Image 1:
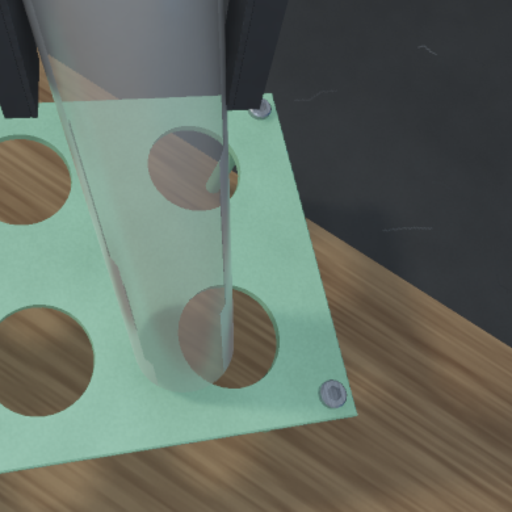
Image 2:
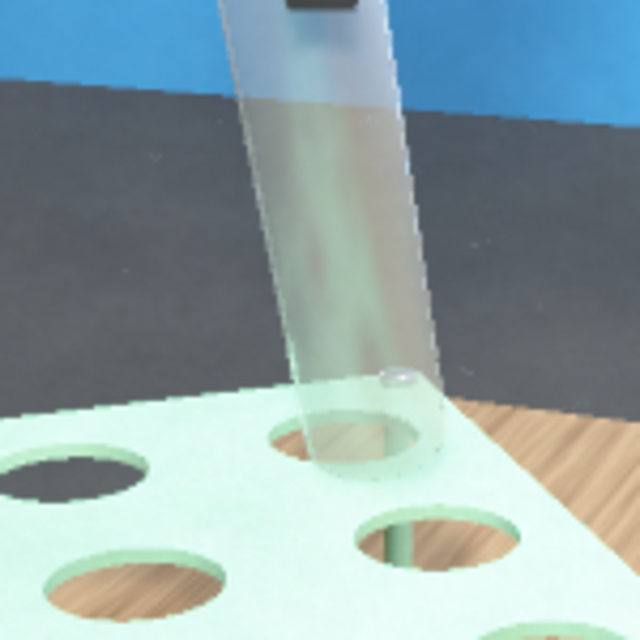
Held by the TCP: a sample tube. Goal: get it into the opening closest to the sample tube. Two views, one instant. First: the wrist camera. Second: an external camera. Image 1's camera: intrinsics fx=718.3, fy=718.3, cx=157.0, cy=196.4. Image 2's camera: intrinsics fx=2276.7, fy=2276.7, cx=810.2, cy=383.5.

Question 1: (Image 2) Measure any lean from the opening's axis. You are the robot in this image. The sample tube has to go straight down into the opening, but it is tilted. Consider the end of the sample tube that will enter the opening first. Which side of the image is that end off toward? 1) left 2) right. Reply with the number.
2

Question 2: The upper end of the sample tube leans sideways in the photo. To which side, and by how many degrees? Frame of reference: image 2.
Left, 7°

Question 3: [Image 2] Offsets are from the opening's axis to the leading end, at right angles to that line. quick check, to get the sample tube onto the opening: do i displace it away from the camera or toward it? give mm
away from the camera, 11.2 mm

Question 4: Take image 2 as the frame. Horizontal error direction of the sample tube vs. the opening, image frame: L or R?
R

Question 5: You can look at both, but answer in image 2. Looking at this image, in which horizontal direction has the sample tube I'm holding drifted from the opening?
To the right.

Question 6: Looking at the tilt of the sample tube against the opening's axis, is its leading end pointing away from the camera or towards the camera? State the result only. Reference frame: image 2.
Away
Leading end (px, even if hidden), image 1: [183, 345]
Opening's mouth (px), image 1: [229, 335]
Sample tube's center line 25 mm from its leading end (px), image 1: [175, 295]
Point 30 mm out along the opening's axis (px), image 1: [270, 298]
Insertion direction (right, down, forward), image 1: [-0.19, 0.42, 0.89]
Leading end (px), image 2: [378, 440]
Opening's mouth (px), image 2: [343, 436]
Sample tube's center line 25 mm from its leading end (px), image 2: [356, 316]
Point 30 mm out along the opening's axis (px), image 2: [341, 263]
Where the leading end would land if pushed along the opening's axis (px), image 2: [378, 460]
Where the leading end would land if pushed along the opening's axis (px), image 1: [180, 348]
